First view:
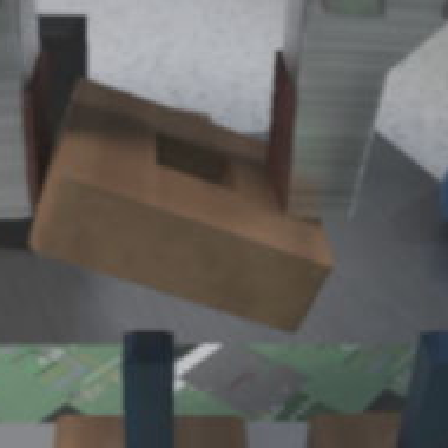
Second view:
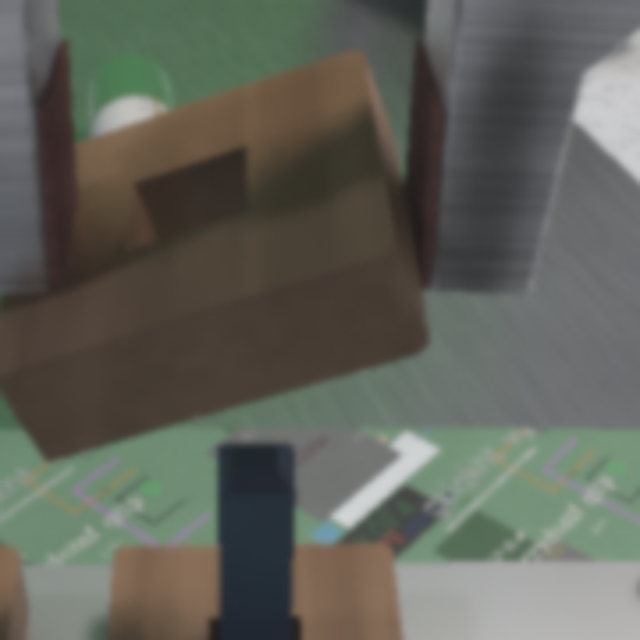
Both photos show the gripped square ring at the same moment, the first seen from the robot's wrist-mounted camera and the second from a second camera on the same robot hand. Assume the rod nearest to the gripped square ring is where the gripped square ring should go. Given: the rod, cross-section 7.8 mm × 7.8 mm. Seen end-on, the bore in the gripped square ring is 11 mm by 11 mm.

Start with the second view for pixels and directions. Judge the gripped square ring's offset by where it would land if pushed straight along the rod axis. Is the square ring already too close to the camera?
No
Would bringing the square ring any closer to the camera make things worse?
No
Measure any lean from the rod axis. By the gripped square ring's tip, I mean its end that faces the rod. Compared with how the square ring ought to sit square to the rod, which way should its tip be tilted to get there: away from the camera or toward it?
Toward it
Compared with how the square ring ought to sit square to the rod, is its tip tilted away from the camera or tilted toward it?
Away from the camera
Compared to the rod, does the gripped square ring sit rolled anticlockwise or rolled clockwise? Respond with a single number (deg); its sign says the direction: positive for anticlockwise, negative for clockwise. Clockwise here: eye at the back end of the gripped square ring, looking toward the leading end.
0
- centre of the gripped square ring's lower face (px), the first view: (166, 227)
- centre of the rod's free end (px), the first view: (148, 338)
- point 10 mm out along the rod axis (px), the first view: (147, 281)
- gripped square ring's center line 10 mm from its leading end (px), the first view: (194, 164)
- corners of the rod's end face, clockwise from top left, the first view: (134, 330), (162, 330), (162, 347), (133, 347)
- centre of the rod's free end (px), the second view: (256, 456)
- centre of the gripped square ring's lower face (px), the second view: (230, 286)
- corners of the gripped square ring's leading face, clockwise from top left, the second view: (75, 238), (394, 135), (434, 353), (40, 468)
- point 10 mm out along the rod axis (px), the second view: (257, 377)
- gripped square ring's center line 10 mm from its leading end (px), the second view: (189, 200)
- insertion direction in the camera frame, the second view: [-0.04, 0.71, 0.70]
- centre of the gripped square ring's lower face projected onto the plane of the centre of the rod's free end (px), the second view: (230, 447)
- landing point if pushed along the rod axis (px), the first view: (165, 344)
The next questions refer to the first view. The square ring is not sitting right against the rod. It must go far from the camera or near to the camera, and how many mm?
Far from the camera, by 1.4 mm.
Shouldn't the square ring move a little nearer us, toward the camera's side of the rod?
No
